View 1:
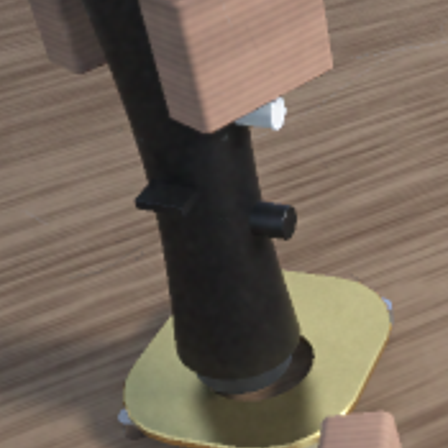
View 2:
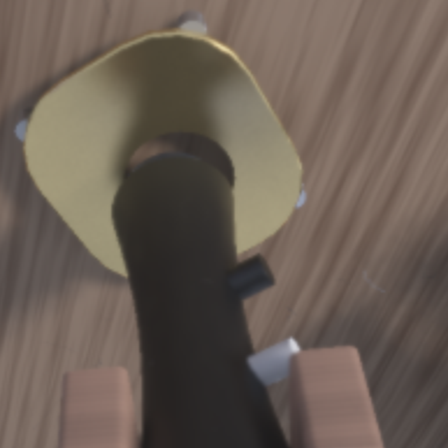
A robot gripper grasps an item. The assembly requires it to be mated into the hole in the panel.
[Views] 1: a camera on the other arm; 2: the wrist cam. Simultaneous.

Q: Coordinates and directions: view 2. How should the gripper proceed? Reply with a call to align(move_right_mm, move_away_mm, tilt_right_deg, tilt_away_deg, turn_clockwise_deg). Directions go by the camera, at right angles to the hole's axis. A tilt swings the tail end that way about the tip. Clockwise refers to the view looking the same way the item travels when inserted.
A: align(2.0, -2.0, -3, 0, 0)
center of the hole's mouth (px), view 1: (259, 362)
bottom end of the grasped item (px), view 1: (243, 361)
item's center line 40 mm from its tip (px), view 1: (205, 189)
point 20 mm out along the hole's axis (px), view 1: (238, 281)
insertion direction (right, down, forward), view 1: [0.06, 0.74, 0.67]
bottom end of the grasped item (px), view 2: (169, 192)
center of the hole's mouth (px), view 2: (179, 180)
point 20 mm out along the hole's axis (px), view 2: (184, 241)
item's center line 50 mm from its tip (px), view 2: (198, 367)
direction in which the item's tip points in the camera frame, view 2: [-0.04, -0.66, 0.75]
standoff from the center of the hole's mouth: 0.6 mm
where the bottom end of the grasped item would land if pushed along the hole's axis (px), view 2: (169, 190)
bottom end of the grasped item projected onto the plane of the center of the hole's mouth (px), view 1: (244, 363)
